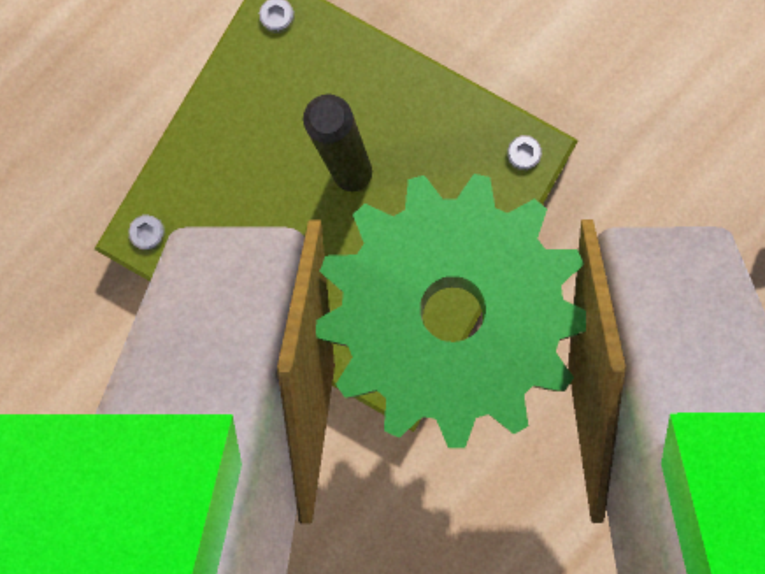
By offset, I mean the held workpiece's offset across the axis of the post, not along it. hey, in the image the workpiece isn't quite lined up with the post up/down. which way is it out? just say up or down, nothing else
down

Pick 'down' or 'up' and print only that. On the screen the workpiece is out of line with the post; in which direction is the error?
down

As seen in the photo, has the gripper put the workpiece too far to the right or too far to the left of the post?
It has put it too far to the right.

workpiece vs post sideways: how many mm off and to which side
13 mm, right

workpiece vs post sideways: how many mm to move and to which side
13 mm, left
